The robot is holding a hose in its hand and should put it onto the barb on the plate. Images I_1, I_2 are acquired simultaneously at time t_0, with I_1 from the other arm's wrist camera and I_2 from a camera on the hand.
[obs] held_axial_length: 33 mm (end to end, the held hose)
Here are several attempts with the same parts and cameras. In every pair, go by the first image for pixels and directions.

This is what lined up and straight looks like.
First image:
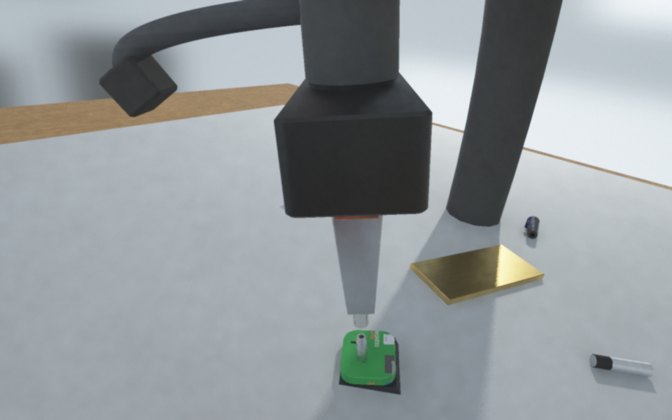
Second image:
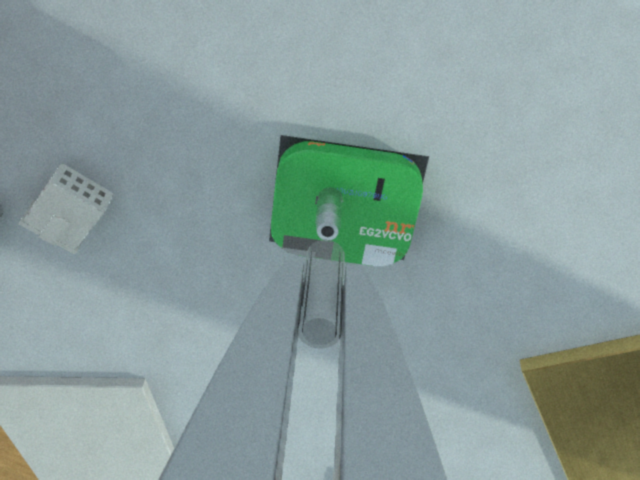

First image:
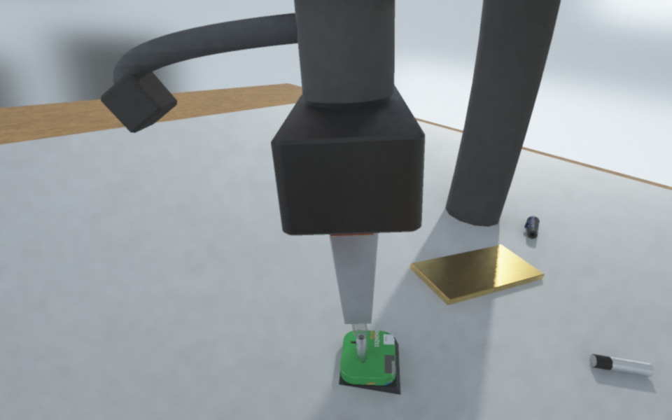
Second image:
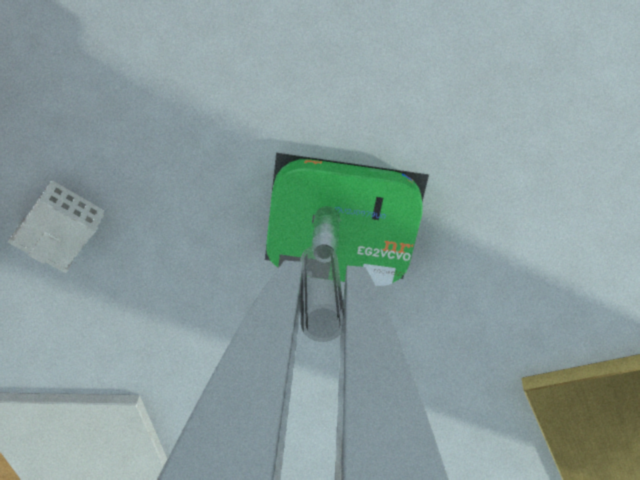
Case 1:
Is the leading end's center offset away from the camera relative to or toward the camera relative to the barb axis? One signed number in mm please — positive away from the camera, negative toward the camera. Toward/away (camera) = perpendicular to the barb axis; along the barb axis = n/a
-1.3
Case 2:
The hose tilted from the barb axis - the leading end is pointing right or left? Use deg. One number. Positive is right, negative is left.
8
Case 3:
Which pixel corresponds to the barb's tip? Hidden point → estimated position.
(361, 336)
